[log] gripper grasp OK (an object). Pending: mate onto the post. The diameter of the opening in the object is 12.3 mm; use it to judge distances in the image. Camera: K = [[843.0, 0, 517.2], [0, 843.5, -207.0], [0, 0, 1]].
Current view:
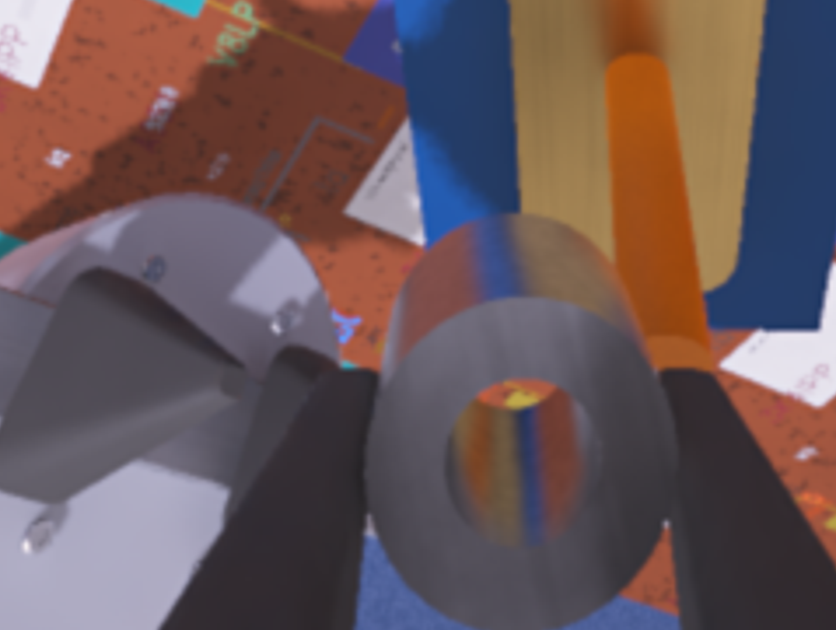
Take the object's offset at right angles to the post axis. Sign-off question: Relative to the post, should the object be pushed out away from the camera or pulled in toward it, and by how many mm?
Out away from the camera, 14.1 mm
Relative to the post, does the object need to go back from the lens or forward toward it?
Back from the lens, 14.1 mm.
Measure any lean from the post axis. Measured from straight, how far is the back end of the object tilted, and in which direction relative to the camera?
31°, toward the camera
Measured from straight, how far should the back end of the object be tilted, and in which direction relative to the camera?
31°, away from the camera
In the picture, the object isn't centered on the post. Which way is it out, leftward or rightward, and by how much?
Leftward, 15.9 mm
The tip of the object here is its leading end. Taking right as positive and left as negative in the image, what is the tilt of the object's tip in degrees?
-7°
